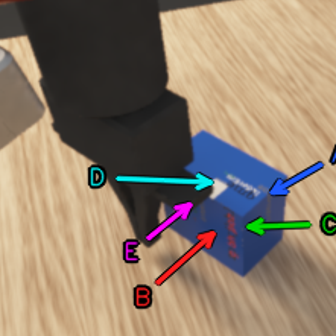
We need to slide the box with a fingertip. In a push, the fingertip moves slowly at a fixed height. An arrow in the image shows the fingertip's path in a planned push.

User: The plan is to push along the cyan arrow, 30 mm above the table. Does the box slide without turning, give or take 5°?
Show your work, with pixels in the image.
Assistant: The push goes from (118, 178) to (210, 182).
In the image, it goes mostly right.
The center of mass is at (223, 203).
The push's line passes above the center of mass.
Pushing right, above the center of mass, turns it clockwise.
Answer: No
